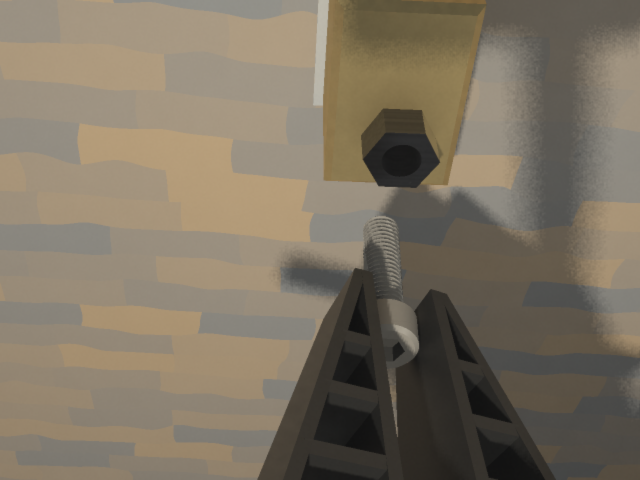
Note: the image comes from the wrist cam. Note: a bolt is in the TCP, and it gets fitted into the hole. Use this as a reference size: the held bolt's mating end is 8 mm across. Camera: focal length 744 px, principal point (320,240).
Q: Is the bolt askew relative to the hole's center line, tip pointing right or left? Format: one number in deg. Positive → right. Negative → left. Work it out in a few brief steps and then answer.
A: Tip at (380,228)
30 mm back along its center line: (384,328)
If it were straight, that would be at (390,334)
The difference has a component of 4.4 px left
At about 5.23 px/mm, that's 4.4 / 5.23 = 0.8 mm
Its back end leans asin(0.8 / 30) = 2° that way, so its tip points right
Answer: 2

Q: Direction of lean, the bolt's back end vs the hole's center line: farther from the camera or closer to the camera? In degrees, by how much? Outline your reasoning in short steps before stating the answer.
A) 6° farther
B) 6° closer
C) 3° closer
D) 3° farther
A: If it were straight, the bolt would be seen about 43° from end-on
It's seen about 40° from end-on
Its back end leans 43 - 40 = 3° closer to the camera, so its tip points farther from the camera
Answer: C

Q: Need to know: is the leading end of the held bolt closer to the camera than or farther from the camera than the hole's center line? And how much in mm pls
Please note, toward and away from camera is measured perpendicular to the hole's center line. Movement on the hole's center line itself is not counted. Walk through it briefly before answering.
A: Tip at (380,228), hole at (401,161)
Gap along the axis ≈ 11.0 mm
Pushed straight in, it lands at (378,196)
Its miss has a component of 32.8 px farther from the camera
Scale that way ≈ 3.42 px/mm
Offset = 32.8 / 3.42 = 9.6 mm
Answer: 9.6 mm farther

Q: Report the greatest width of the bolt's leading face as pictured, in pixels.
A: 35

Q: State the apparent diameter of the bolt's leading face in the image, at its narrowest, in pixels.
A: 26

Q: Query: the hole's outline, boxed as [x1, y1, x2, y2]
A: [381, 144, 421, 176]

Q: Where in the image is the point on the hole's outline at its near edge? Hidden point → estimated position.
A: (400,144)

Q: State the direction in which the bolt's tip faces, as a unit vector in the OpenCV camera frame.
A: [0.04, -0.65, 0.76]

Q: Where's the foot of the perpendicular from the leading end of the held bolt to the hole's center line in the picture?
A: (405,192)

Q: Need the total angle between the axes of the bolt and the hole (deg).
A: 4
